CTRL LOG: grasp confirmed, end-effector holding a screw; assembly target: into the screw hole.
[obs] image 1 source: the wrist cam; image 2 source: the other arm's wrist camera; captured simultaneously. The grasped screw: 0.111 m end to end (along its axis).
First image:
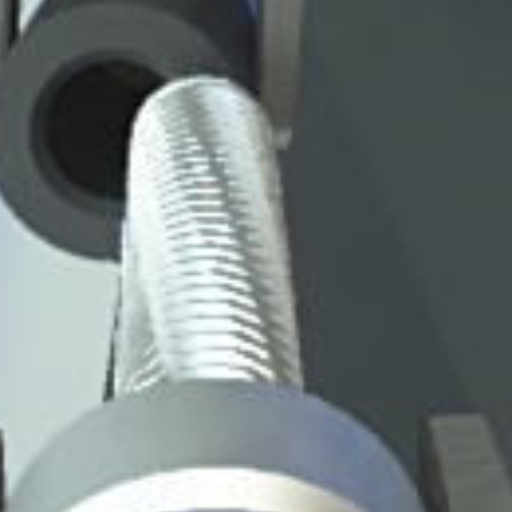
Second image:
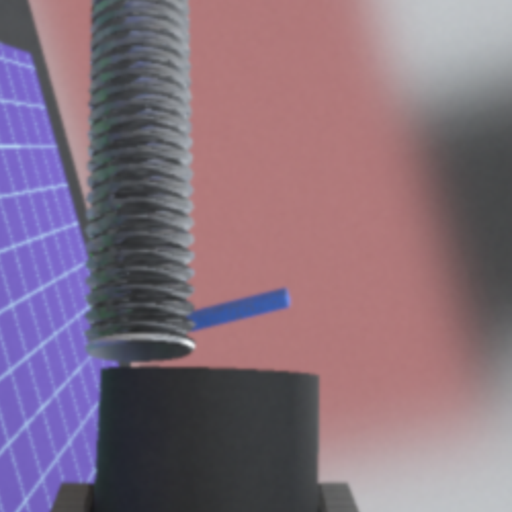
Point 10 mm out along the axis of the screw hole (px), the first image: (109, 154)
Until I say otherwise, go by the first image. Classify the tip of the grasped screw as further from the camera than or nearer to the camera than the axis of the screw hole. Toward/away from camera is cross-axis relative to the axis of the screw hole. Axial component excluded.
Nearer
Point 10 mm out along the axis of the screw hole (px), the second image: (211, 316)
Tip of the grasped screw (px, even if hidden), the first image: (202, 139)
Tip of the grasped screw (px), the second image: (140, 353)
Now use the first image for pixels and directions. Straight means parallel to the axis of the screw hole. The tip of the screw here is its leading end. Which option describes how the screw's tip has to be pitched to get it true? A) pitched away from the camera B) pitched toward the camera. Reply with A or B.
A
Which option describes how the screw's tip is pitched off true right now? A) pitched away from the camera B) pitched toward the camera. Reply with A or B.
B
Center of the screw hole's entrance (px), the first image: (115, 134)
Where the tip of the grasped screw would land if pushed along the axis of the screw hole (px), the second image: (139, 370)
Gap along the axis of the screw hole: 3 mm
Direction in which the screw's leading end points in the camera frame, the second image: [0.02, 0.95, -0.30]
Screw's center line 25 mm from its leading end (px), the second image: (140, 218)
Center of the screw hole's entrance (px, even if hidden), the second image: (210, 372)
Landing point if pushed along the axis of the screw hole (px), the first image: (203, 133)
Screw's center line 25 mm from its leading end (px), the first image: (204, 217)
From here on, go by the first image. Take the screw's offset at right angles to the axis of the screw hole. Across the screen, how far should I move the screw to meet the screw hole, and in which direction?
12 mm to the left
